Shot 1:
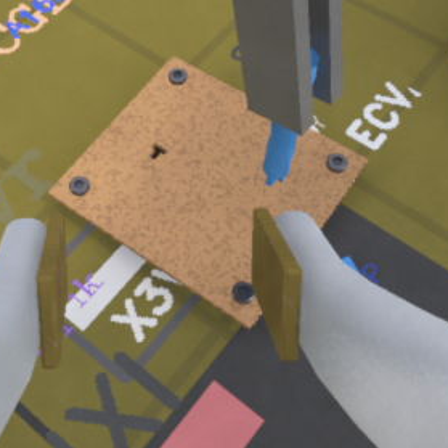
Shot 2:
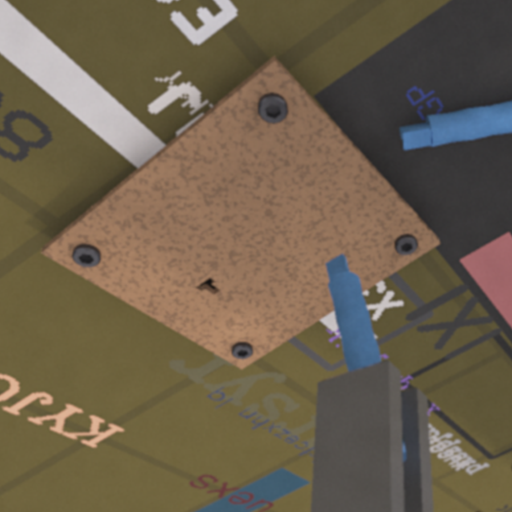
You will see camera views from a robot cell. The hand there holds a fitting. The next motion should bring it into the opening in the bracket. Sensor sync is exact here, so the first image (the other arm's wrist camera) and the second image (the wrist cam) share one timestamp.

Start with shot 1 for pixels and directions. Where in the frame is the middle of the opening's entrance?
(156, 152)
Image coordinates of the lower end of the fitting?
(272, 180)
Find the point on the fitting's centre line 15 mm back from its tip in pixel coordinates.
(282, 142)
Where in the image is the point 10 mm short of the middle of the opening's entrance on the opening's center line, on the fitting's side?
(154, 129)
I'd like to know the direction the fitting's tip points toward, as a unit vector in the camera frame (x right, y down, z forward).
[0.05, 0.53, 0.85]
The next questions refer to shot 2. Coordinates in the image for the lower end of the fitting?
(339, 263)
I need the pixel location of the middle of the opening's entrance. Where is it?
(210, 287)
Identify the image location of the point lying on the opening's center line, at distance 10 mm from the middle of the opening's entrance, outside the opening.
(210, 322)
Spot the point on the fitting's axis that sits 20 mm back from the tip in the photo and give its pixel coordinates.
(360, 347)
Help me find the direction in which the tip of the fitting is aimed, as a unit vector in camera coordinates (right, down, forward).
[-0.23, -0.74, 0.63]
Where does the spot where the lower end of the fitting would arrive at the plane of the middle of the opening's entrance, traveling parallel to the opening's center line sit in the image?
(327, 204)
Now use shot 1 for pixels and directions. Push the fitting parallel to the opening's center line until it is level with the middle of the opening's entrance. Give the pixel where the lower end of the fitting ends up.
(266, 217)
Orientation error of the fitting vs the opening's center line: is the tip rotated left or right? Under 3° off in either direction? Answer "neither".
neither
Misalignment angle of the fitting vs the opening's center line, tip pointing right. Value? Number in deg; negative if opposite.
-2
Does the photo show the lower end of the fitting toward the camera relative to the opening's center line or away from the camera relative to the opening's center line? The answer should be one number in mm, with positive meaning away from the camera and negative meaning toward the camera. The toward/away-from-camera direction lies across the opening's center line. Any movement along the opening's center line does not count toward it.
-17
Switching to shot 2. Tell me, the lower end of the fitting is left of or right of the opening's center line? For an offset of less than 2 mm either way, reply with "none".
right
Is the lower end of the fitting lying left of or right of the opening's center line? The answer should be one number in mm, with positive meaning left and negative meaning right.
-25
